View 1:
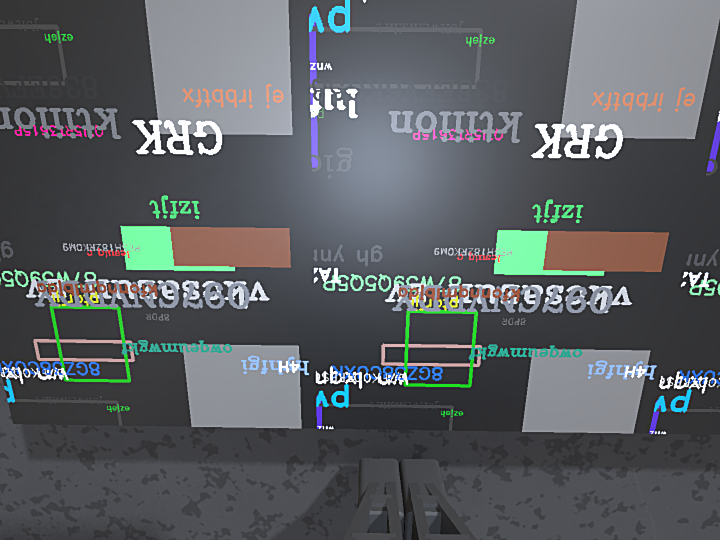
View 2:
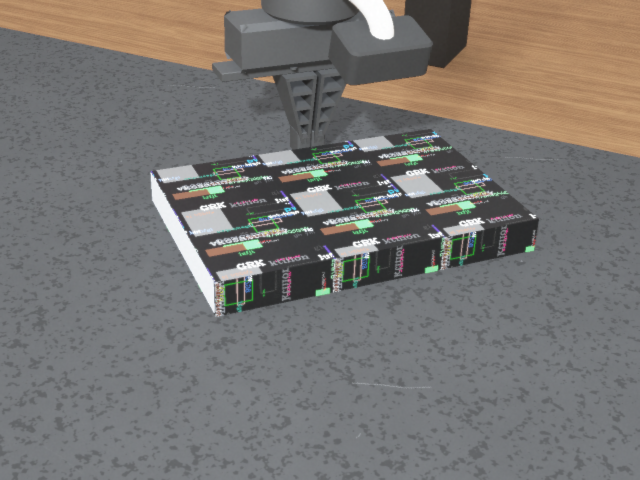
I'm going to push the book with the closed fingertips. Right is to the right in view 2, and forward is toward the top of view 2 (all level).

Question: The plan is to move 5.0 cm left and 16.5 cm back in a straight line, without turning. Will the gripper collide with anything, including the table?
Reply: Yes
